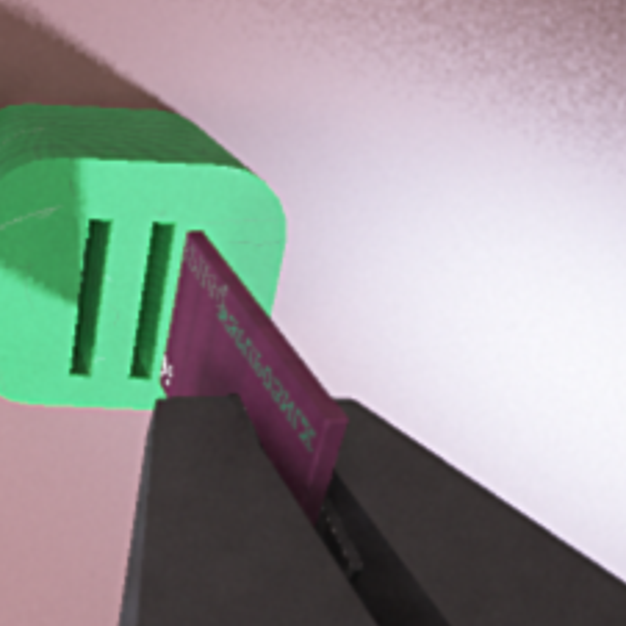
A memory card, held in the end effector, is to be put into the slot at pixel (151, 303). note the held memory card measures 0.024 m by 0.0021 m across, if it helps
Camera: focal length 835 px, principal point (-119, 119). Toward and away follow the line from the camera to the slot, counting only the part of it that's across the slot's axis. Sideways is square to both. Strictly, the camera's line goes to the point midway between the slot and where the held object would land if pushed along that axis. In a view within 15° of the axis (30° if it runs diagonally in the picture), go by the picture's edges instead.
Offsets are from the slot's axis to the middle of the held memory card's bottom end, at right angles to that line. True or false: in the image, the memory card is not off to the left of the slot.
True
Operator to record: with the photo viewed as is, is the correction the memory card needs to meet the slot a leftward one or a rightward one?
Leftward
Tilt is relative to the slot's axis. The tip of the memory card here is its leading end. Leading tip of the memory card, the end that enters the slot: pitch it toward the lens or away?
Away
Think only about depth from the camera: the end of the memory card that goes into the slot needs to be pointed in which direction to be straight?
Away from the camera
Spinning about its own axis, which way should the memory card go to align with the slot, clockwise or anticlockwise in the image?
It should go clockwise.
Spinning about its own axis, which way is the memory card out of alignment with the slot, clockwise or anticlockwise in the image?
It's out anticlockwise.
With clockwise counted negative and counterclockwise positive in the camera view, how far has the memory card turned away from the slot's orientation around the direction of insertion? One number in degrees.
+3°
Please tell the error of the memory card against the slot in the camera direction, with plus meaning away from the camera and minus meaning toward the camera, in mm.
-4.3 mm
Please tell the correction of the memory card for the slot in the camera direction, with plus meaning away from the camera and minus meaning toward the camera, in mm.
+4.3 mm
